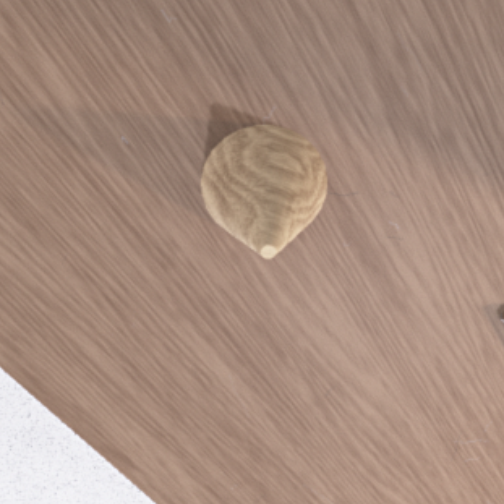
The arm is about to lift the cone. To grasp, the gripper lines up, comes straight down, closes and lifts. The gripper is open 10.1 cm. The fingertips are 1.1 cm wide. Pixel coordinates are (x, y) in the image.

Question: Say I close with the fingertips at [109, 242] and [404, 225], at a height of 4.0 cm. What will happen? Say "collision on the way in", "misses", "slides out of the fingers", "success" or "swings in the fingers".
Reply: success
